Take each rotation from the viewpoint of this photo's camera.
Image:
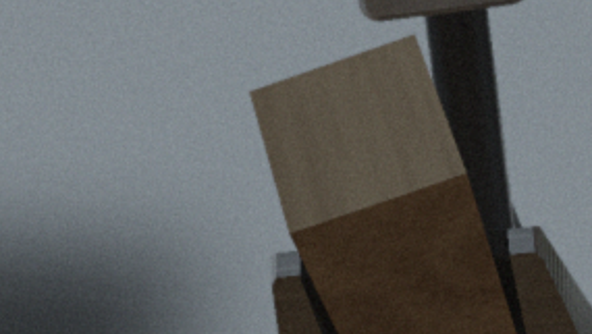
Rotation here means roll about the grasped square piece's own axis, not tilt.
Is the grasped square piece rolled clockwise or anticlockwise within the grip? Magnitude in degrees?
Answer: 14° anticlockwise
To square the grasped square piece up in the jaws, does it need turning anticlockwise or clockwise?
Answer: Clockwise
